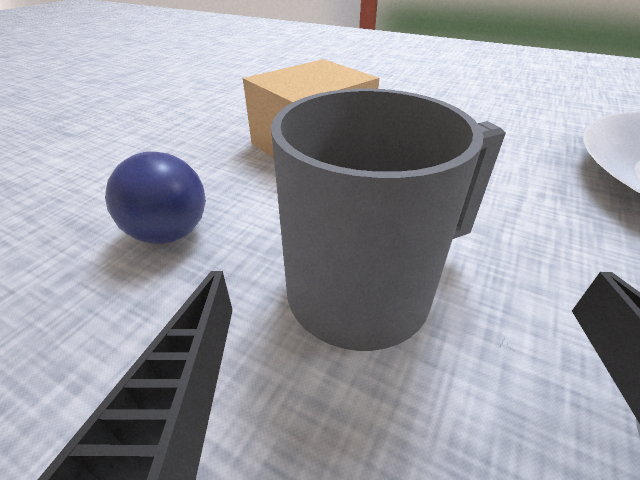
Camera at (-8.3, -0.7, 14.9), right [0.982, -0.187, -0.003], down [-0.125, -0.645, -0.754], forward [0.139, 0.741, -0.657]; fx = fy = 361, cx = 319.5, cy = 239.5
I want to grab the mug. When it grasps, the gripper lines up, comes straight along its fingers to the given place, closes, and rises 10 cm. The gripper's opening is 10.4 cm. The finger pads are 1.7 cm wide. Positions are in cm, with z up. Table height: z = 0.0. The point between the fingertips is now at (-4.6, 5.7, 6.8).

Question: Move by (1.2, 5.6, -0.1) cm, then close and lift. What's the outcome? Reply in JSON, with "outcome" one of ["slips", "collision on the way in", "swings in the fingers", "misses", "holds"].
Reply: {"outcome": "holds"}

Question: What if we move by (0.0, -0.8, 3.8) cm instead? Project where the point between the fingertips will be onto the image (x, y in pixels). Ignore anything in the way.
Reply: (449, 199)

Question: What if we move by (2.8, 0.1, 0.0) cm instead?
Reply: (490, 275)

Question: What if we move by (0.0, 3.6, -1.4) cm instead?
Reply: (367, 247)

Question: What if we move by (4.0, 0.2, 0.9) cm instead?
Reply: (538, 247)

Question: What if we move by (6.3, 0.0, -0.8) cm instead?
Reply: (584, 279)

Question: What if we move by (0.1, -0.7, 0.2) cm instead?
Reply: (419, 305)

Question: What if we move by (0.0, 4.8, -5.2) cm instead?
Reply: (353, 288)
